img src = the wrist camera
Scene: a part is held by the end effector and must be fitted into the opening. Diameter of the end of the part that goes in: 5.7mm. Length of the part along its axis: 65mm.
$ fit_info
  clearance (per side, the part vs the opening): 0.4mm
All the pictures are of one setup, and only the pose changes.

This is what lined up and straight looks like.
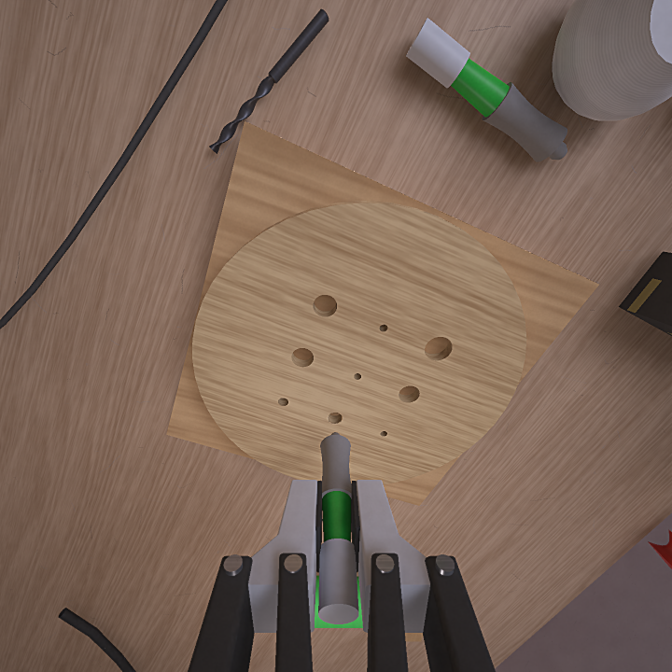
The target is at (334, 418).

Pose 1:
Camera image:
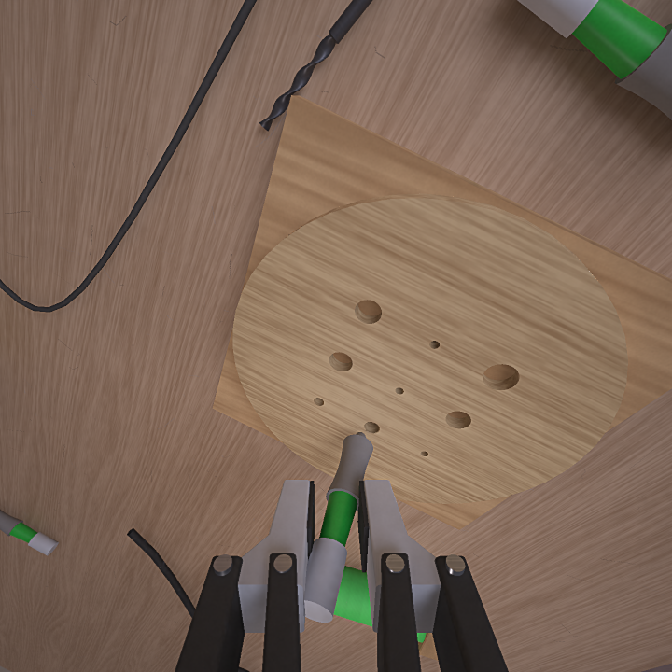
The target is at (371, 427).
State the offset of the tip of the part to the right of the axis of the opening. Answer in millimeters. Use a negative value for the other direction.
-3.6

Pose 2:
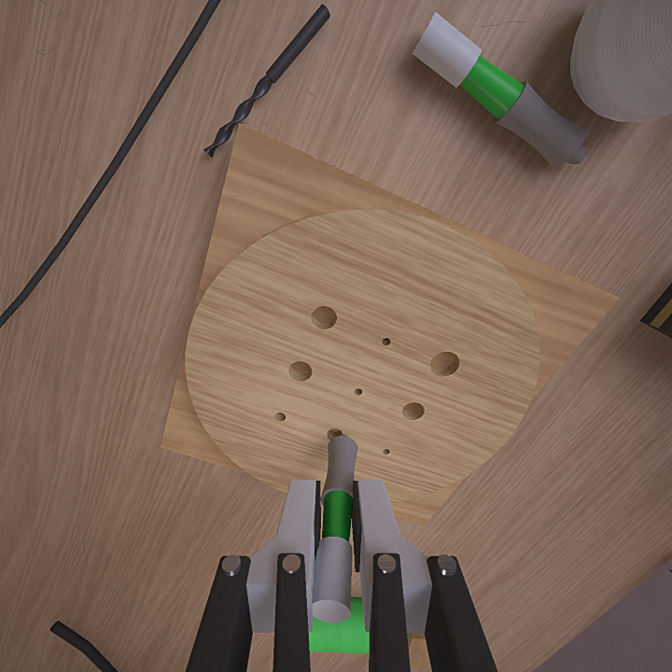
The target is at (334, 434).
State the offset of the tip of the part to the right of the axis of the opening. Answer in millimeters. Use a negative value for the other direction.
3.8

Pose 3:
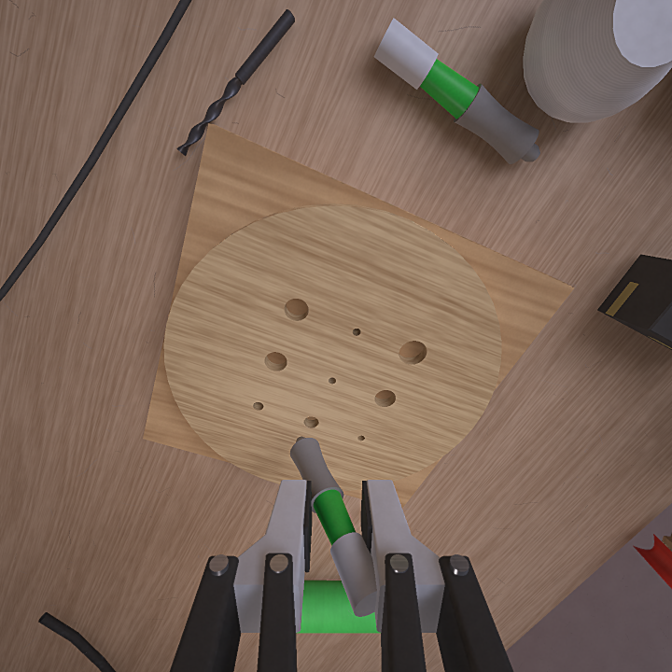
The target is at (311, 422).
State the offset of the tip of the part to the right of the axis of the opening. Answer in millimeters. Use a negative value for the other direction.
-4.0

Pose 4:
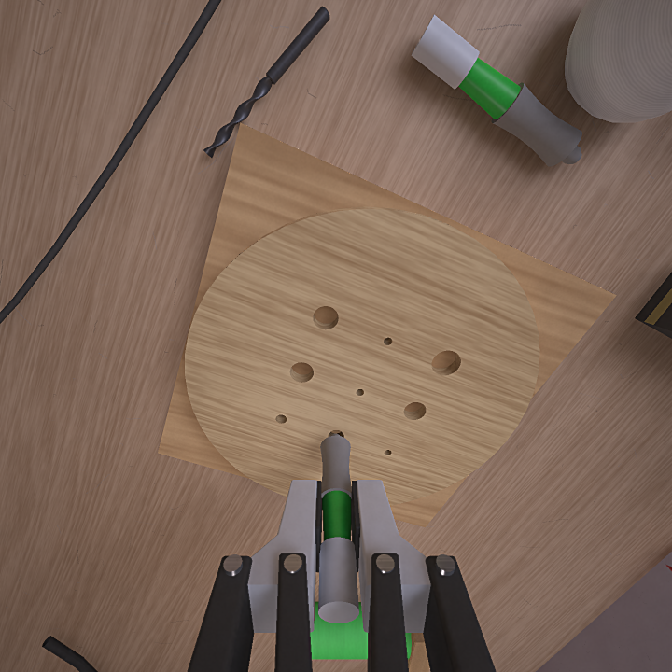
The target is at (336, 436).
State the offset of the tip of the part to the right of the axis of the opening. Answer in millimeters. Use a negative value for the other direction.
-0.3

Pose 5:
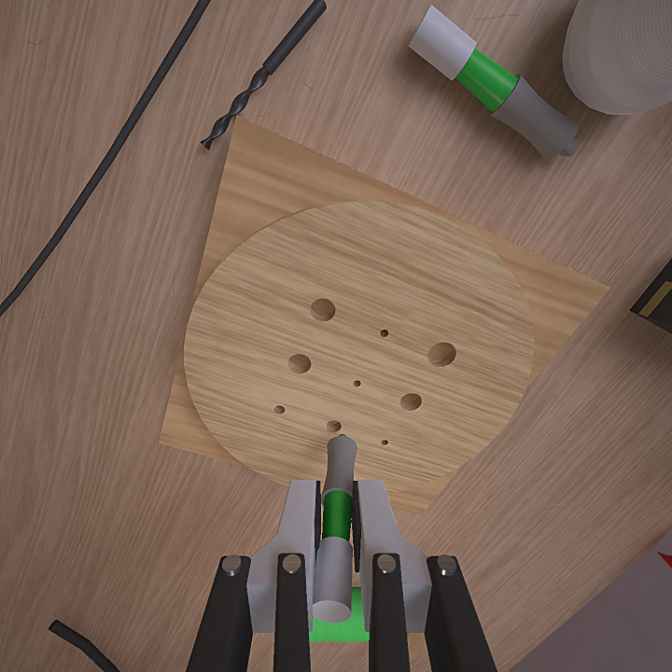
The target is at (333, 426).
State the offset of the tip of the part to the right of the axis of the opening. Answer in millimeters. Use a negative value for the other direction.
3.8

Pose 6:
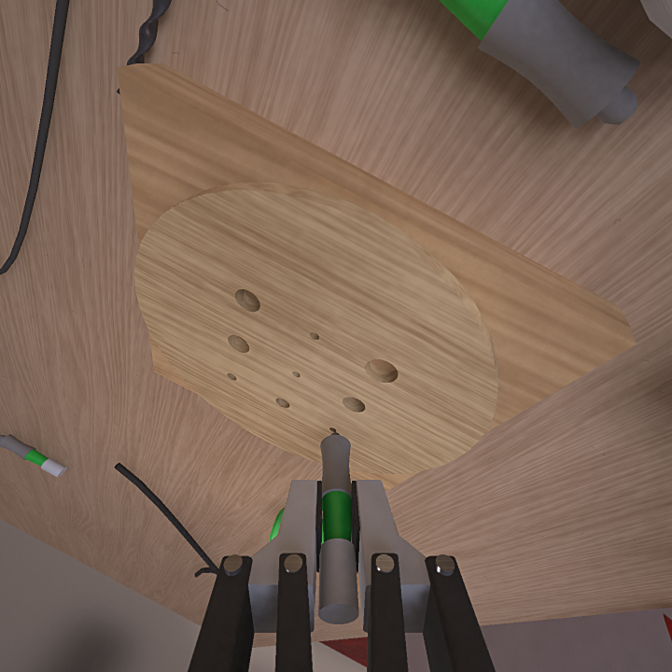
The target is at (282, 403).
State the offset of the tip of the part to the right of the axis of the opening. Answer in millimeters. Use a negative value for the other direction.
26.3

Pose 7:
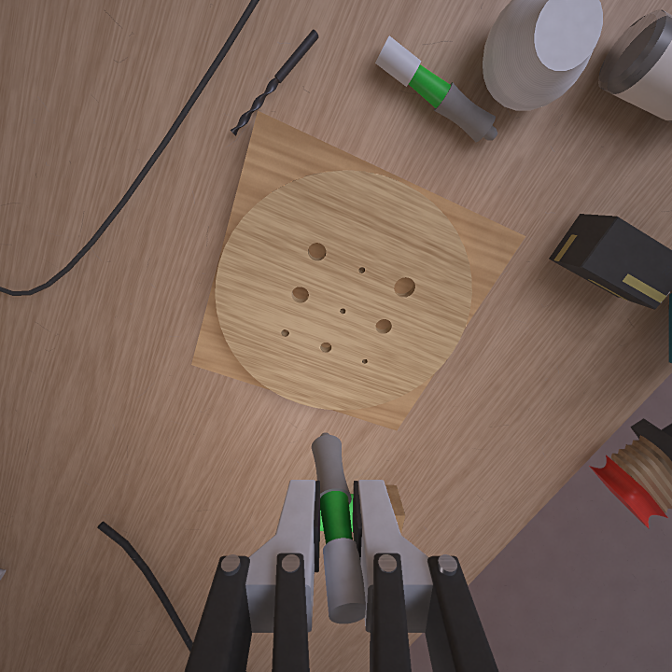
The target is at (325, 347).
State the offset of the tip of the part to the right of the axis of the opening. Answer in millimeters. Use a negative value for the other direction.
0.4
